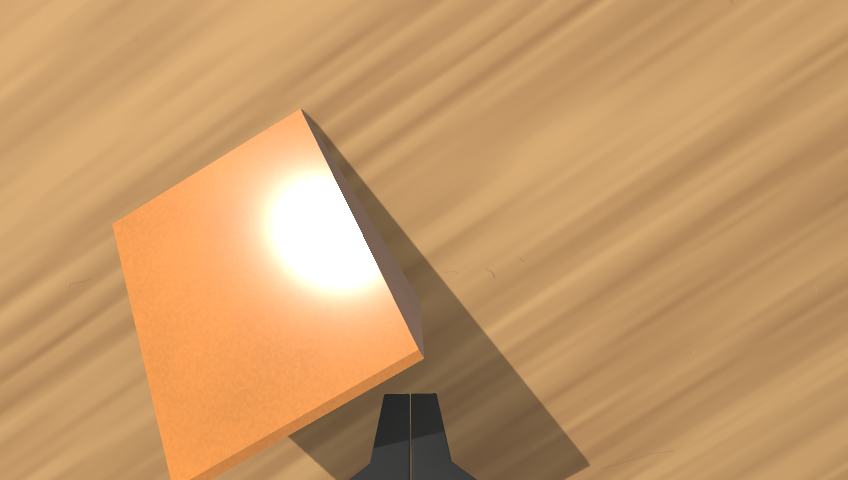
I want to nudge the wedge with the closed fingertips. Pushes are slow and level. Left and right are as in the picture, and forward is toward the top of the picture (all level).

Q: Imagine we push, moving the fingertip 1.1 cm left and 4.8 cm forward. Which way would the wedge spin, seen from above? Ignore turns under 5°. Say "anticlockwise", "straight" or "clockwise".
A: anticlockwise
